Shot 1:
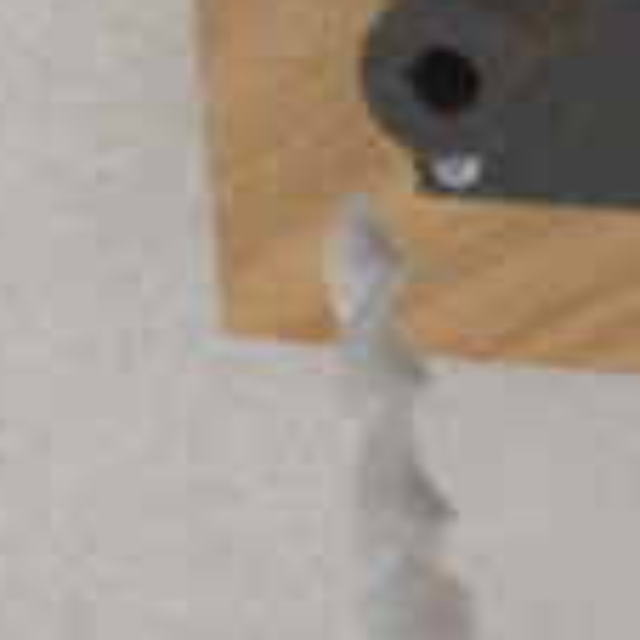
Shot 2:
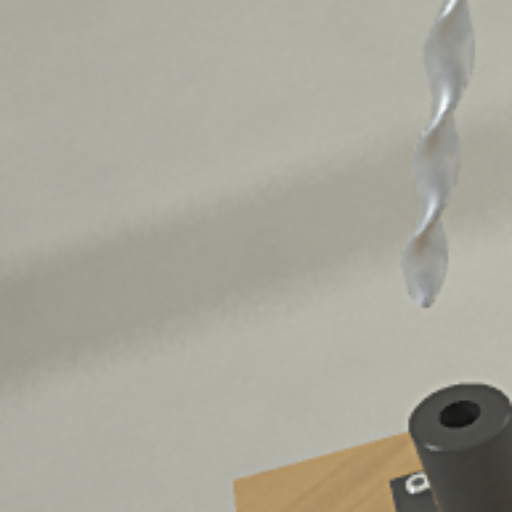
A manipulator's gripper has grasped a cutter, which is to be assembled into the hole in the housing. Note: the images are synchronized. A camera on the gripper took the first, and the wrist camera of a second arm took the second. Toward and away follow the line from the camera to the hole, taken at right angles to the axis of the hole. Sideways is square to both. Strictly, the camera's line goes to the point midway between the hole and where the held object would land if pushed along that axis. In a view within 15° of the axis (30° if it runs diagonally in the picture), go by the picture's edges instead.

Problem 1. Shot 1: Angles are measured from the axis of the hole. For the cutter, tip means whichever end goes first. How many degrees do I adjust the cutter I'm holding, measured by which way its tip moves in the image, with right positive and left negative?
16°

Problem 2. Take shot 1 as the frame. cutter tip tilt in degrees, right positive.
-16

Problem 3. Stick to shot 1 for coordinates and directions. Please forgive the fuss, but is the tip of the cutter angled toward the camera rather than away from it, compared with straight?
No

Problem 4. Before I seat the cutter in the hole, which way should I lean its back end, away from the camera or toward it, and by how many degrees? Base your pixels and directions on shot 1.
Away from the camera, by 11 degrees.

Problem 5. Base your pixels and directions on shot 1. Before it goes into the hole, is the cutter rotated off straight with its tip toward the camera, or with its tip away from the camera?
It's rotated with its tip away from the camera.

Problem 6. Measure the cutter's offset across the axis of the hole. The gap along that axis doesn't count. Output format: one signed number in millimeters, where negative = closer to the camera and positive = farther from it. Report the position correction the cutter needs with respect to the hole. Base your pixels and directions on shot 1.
-1.1
